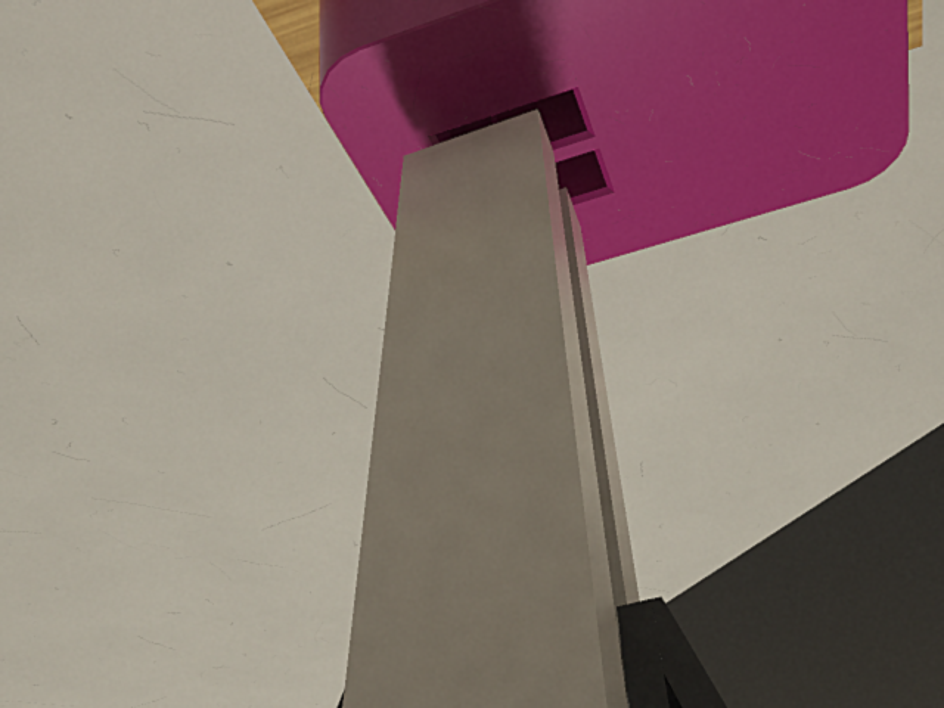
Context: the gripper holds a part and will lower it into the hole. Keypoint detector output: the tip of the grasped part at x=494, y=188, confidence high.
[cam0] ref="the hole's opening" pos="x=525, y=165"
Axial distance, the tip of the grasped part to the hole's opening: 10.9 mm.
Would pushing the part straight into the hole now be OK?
No. Swing the part's rear end 3 degrees right and 16 degrees away from the camera, pivoting on its tip. Shift the part 5.8 mm right and 6.5 mm away from the camera. Then guide it straight in.
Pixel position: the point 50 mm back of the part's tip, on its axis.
x=500, y=380
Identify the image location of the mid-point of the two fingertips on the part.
x=513, y=654
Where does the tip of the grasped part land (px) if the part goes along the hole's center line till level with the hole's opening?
x=487, y=143
